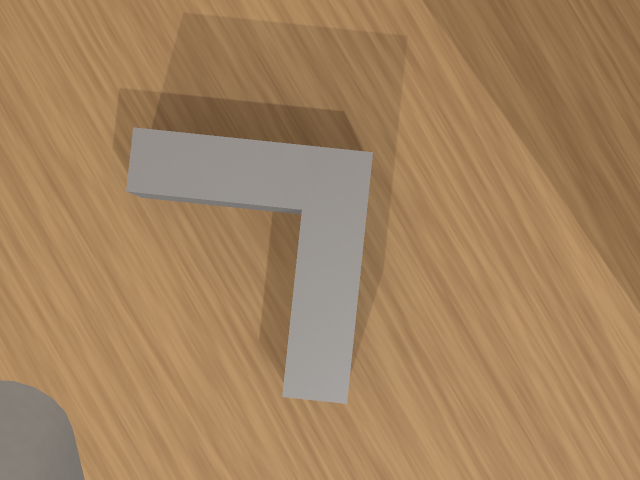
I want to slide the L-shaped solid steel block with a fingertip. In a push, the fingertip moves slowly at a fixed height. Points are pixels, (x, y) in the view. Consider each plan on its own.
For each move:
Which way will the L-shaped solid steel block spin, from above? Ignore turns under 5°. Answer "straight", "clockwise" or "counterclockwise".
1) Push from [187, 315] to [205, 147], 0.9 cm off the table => clockwise
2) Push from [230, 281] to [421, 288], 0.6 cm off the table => counterclockwise
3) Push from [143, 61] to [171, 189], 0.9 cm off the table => counterclockwise
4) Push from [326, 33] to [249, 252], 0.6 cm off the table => counterclockwise
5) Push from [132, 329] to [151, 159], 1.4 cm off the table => clockwise
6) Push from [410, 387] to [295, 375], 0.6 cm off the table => clockwise
